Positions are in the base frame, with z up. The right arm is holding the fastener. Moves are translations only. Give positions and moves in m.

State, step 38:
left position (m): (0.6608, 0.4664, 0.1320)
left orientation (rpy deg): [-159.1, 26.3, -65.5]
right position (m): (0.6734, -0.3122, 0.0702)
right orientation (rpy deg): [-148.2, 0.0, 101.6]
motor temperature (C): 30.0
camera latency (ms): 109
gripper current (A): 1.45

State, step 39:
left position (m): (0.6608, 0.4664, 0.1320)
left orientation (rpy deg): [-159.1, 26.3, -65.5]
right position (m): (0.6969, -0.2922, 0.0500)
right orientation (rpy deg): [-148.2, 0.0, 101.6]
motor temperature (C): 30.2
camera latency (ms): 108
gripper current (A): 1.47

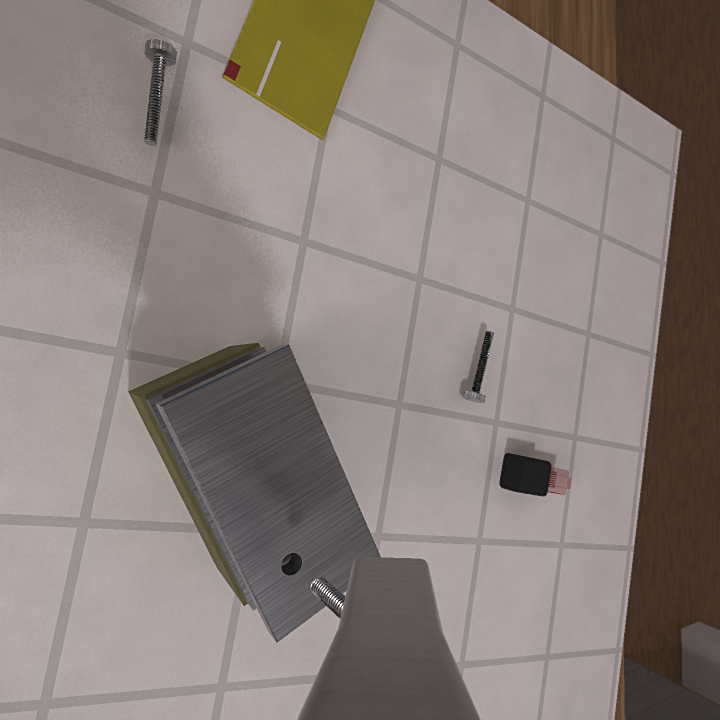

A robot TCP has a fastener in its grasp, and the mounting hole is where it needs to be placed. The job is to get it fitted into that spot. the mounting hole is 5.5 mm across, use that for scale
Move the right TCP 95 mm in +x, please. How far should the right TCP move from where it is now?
(0.0950, 0.0000, 0.0000)
